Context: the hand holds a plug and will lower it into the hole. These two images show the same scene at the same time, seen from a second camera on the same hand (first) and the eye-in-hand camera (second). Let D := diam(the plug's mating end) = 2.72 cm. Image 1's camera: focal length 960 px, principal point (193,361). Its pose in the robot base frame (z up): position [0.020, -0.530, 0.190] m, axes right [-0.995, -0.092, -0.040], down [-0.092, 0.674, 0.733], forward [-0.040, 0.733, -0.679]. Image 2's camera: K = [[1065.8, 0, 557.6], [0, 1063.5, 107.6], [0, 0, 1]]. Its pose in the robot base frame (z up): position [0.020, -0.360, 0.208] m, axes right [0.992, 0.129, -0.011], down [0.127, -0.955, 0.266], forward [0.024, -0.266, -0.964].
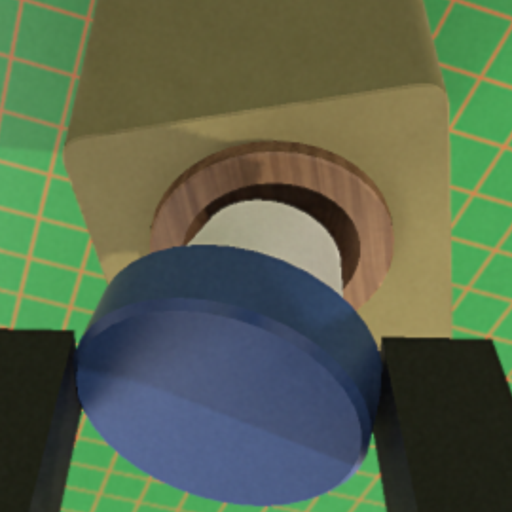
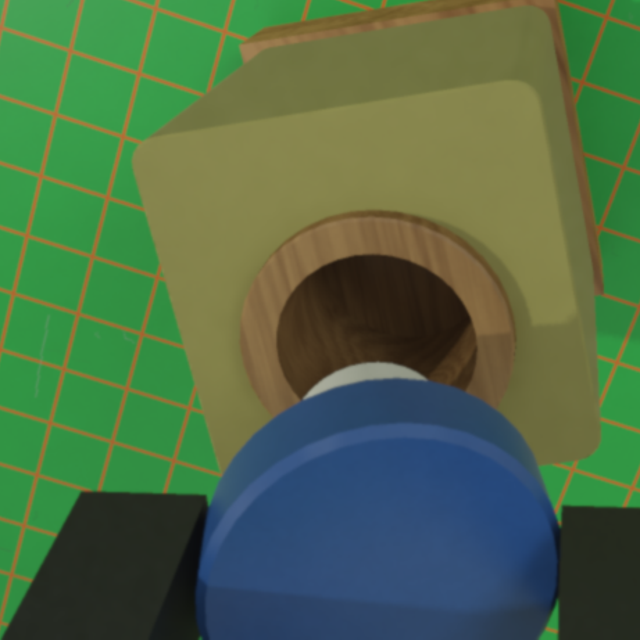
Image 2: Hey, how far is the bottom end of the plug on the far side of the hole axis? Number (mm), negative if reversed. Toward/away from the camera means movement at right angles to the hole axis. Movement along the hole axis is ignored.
+6.9
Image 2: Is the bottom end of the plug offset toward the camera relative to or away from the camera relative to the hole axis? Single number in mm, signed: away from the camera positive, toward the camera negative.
+6.9
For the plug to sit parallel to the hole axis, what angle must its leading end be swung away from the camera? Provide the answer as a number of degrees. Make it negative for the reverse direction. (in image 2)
-4.9
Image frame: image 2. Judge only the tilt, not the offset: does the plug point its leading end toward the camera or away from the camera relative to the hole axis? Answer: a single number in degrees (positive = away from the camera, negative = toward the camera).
+4.9
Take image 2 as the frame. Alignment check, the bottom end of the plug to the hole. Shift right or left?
left
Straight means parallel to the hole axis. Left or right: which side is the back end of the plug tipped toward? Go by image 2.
Right
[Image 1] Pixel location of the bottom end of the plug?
(269,258)
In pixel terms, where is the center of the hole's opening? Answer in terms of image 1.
(270,255)
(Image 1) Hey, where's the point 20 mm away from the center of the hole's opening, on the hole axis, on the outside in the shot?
(273,348)
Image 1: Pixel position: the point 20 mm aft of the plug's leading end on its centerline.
(235,358)
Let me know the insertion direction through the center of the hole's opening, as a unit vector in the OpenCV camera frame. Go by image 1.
[0.04, -0.73, 0.68]
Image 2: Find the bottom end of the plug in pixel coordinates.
(370,434)
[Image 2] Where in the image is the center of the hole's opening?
(376,347)
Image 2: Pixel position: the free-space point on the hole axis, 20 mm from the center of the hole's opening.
(347,428)
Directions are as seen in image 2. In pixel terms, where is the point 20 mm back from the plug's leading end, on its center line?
(381,530)
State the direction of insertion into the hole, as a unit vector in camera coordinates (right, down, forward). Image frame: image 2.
[0.01, -0.27, 0.96]
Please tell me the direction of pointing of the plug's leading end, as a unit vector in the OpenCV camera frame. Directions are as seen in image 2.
[-0.22, -0.25, 0.94]
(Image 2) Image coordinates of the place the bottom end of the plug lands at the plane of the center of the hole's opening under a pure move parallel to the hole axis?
(383,396)
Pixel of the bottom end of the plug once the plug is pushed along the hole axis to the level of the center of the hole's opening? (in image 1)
(268,216)
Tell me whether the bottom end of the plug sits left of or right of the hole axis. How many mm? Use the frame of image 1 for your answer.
0.2 mm left
